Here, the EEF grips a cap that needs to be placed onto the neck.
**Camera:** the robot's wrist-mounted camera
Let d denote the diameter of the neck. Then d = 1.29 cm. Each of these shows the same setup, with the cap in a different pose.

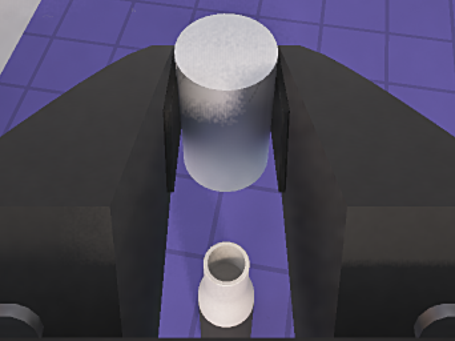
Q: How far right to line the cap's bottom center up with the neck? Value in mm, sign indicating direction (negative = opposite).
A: 0
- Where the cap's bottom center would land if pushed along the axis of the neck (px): (225, 279)

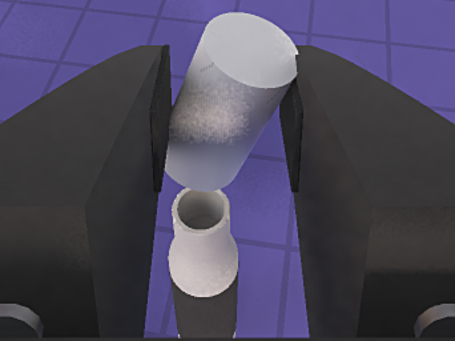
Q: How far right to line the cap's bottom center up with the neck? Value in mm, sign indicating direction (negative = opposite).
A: 0
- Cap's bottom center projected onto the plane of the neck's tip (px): (201, 208)
